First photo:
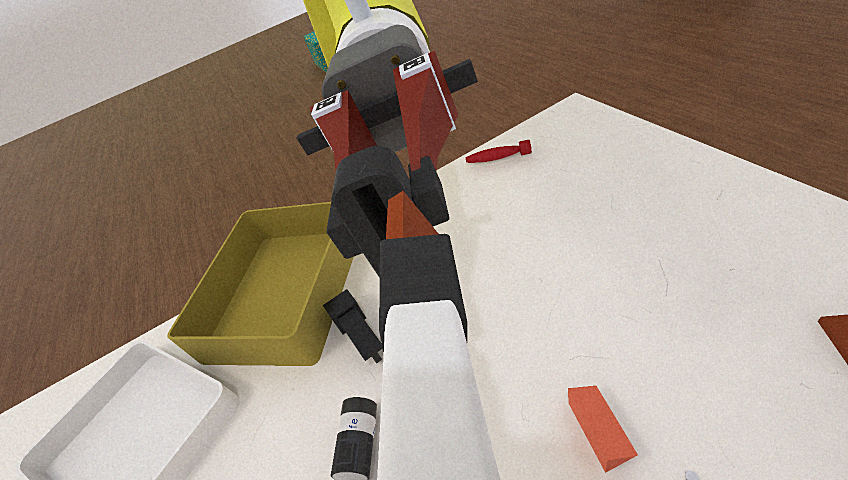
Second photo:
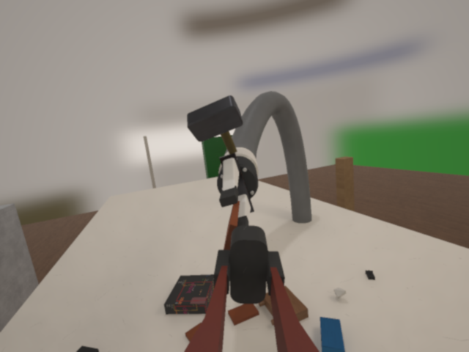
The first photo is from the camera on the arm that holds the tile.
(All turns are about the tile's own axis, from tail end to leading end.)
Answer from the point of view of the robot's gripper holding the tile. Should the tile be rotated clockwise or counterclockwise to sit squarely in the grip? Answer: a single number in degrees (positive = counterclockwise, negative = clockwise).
-31
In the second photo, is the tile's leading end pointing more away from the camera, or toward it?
toward
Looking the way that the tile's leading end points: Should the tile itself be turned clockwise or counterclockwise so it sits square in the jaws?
clockwise
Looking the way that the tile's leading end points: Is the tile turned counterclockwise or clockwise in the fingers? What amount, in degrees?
counterclockwise, 31°
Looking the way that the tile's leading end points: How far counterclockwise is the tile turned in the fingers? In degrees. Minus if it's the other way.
31
